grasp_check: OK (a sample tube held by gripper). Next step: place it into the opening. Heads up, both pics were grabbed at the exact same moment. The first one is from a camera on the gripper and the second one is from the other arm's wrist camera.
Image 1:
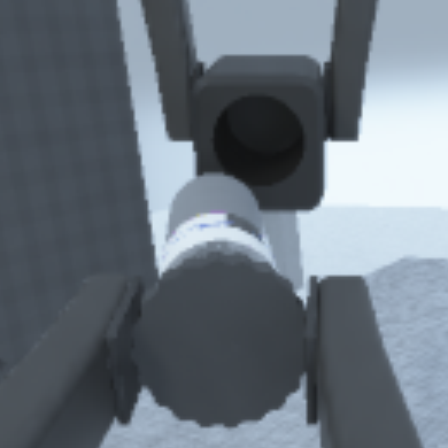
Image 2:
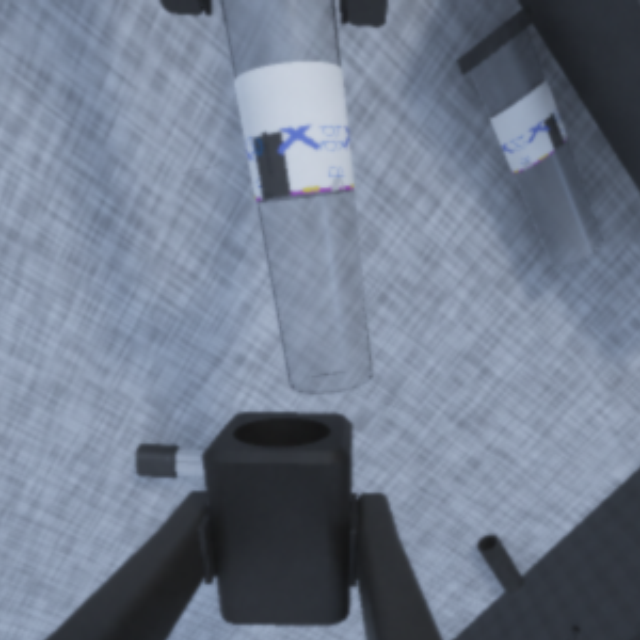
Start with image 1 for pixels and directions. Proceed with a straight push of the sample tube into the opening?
Not yet. Tilt the sample tube's tail end 7.2° left and 3.3° toward the bottom of the picture, pivoting on its tip. Move the sample tube 11.0 mm right and 16.9 mm toward the top of the picture. Then guide it straight in.
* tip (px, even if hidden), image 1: x=215, y=217
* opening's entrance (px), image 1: x=259, y=141
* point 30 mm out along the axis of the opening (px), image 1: x=250, y=170
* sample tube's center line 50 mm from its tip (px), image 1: x=219, y=277
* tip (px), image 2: x=331, y=382
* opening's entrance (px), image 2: x=282, y=431
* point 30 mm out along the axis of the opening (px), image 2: x=275, y=295
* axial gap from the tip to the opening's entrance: 8.0 mm
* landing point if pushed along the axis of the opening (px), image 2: x=332, y=412
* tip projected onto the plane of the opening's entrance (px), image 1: x=218, y=208
